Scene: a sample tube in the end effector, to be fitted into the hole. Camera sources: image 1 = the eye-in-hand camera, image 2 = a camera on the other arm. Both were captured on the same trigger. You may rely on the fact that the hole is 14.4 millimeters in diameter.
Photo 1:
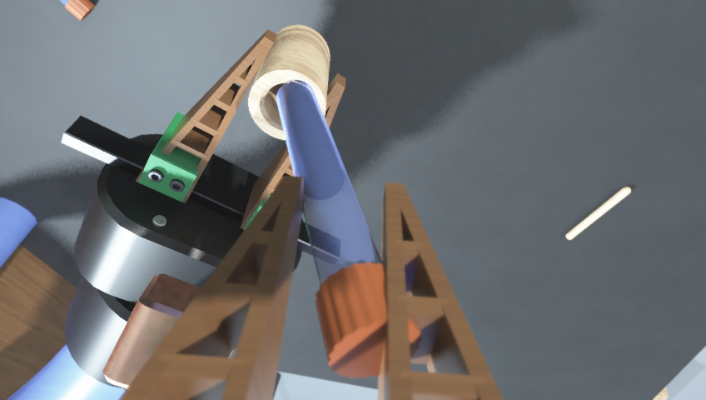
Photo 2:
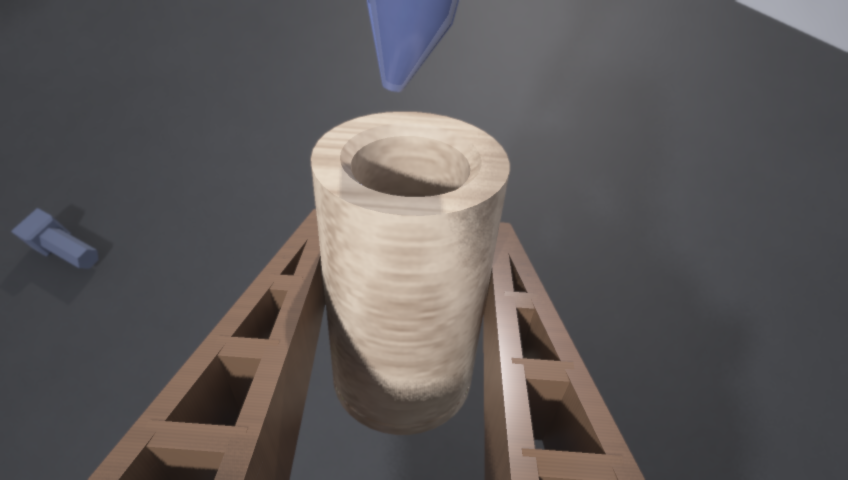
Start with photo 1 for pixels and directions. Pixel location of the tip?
[291, 83]
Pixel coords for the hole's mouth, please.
[287, 107]
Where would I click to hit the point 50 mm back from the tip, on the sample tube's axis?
[324, 189]
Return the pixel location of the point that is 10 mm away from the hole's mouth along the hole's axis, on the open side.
[283, 123]
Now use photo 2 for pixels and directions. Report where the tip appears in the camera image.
[392, 87]
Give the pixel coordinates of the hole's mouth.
[411, 156]
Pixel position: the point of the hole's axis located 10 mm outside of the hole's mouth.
[414, 74]
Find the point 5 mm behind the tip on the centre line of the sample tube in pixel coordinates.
[401, 48]
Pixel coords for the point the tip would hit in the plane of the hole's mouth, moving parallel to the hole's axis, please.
[392, 119]
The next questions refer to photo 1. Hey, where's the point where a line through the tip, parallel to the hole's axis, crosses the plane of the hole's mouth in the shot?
[292, 77]
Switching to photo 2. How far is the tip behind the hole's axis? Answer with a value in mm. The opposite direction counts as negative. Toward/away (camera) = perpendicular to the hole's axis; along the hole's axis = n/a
9.4
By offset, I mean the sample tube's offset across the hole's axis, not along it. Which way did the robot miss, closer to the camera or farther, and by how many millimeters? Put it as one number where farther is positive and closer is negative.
+9.4 mm
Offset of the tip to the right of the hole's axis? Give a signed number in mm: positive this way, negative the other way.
-2.5
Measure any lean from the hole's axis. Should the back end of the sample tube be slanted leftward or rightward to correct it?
It should be slanted leftward.
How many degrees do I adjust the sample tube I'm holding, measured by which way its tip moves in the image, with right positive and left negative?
12°
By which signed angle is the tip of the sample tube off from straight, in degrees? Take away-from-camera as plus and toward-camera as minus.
-6°
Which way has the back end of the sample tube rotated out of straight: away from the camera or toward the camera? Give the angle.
Away from the camera, 6°
